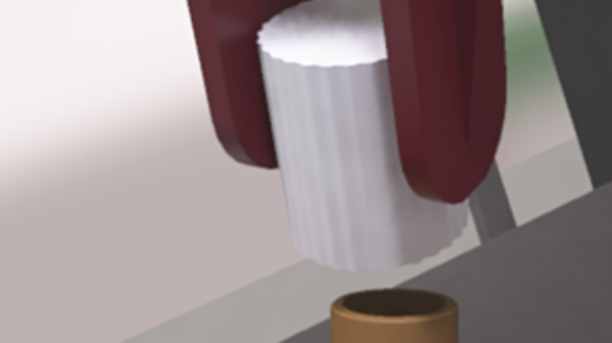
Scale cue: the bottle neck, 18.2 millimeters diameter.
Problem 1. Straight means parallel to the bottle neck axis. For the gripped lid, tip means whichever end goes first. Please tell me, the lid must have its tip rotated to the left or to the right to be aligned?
To the left.

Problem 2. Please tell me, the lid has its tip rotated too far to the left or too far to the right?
Too far to the right.

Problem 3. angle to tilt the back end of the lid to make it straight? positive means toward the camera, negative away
-21°

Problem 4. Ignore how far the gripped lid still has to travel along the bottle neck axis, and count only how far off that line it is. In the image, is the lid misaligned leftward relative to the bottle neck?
Yes
